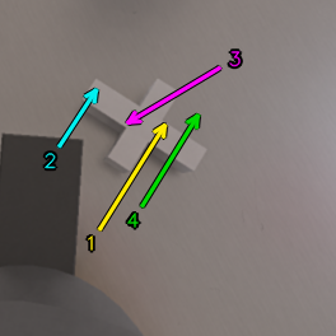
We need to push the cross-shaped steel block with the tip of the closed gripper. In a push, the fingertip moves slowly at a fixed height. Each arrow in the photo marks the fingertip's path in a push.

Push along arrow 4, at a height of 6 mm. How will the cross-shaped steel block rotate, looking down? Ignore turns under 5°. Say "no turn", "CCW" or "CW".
CCW
